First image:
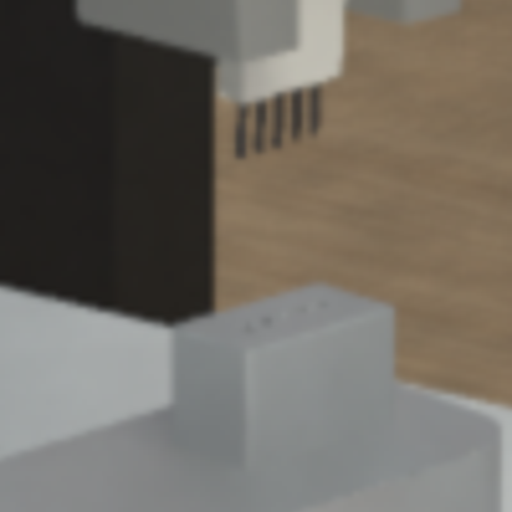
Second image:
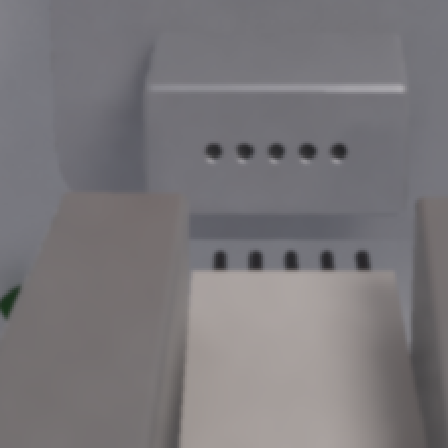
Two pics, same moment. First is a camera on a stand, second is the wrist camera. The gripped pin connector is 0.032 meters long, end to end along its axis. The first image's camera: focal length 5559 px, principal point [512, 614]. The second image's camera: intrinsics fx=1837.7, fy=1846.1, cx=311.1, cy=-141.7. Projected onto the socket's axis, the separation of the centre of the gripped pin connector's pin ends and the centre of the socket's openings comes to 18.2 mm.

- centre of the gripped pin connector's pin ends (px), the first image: [277, 145]
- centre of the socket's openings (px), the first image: [284, 316]
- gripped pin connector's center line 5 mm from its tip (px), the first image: [279, 98]
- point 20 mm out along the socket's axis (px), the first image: [286, 125]
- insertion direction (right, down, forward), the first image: [-0.02, 0.93, 0.36]
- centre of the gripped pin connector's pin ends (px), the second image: [291, 256]
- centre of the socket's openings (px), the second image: [276, 152]
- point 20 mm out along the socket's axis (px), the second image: [273, 269]
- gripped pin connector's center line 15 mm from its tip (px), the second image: [296, 352]
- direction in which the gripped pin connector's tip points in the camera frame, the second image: [-0.03, -0.19, 0.98]
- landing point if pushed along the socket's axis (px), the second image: [292, 151]
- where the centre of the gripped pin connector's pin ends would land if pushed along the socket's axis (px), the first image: [275, 318]
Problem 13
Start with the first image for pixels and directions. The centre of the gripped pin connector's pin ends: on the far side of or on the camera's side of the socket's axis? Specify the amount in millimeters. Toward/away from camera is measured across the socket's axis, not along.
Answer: 1.0 mm to the camera's side
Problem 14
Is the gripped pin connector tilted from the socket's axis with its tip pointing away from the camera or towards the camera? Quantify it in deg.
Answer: 4° away
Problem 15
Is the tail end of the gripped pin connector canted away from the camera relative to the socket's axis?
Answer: no
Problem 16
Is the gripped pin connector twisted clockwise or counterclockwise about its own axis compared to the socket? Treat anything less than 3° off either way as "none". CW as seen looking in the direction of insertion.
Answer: none
